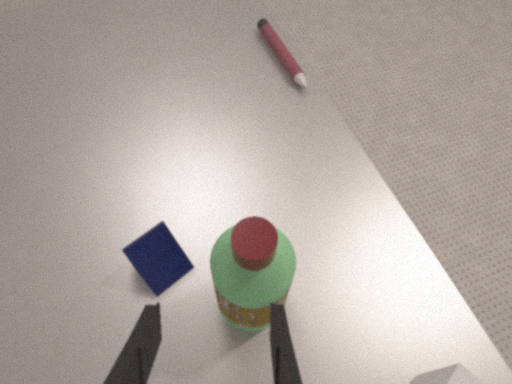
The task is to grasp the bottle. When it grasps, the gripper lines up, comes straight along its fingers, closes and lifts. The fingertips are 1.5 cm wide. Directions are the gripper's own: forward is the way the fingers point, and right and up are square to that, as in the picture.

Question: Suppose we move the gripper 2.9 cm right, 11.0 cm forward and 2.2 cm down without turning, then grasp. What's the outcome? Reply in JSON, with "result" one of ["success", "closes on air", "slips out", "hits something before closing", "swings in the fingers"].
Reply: {"result": "hits something before closing"}

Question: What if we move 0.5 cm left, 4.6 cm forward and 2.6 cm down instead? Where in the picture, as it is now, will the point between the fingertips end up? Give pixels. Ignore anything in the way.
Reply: (212, 314)

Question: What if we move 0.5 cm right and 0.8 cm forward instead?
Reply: (230, 310)

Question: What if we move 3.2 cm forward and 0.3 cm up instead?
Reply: (221, 272)

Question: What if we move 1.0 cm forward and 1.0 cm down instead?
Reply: (218, 330)
